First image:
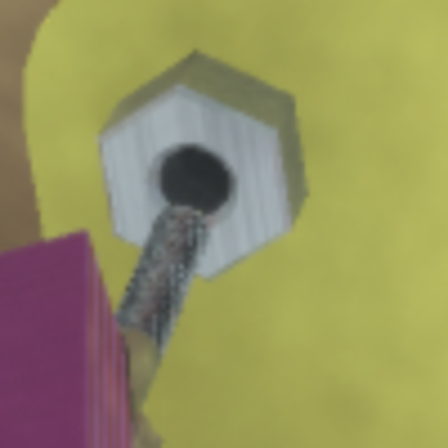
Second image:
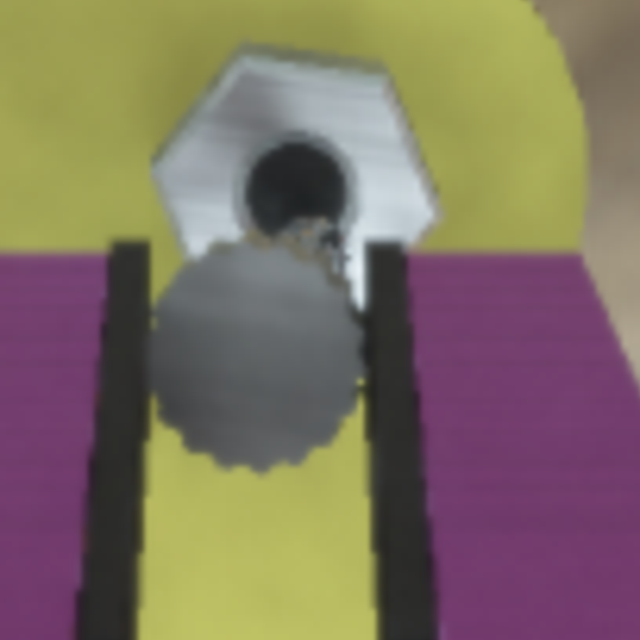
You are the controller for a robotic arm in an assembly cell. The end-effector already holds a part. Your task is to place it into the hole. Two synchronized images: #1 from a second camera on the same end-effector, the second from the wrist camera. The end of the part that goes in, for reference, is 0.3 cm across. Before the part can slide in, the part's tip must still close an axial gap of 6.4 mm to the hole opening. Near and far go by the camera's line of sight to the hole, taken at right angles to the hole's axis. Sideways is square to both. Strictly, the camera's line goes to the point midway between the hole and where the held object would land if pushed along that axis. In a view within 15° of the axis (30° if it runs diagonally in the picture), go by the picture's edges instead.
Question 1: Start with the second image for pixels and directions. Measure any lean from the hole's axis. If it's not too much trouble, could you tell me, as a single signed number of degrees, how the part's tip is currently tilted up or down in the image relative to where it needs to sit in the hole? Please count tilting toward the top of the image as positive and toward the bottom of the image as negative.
-2°

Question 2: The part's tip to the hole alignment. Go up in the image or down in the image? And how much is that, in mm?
1 mm up

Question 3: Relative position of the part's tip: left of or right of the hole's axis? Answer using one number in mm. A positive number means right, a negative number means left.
0

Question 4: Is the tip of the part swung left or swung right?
It's swung right.

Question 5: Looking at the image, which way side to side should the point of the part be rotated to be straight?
Left

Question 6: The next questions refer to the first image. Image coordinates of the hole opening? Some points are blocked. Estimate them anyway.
[192, 186]

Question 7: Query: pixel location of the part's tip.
[182, 228]

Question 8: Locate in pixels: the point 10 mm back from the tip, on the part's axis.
[137, 339]

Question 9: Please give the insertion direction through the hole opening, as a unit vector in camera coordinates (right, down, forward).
[0.26, -0.24, 0.94]

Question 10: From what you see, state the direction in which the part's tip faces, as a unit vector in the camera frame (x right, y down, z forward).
[0.25, -0.34, 0.90]

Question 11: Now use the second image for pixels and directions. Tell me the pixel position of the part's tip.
[311, 255]

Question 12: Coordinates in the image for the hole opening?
[296, 196]

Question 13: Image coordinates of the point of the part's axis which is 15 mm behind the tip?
[273, 323]

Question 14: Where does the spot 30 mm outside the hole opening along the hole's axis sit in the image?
[306, 354]

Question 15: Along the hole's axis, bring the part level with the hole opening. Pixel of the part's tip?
[309, 226]

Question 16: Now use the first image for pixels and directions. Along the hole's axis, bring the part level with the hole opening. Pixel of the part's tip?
[209, 175]

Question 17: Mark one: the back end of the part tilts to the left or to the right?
right

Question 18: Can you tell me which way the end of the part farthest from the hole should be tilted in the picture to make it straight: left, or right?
Left
